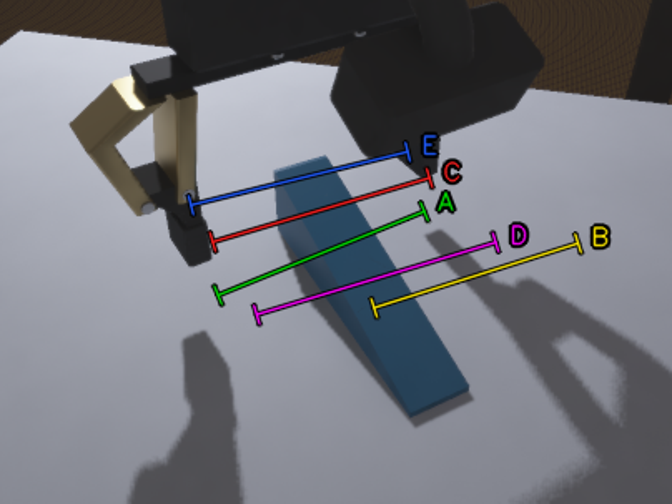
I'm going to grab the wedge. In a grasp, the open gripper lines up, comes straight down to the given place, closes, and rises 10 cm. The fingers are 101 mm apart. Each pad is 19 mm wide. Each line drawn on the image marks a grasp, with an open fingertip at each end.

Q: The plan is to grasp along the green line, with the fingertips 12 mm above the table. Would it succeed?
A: Yes
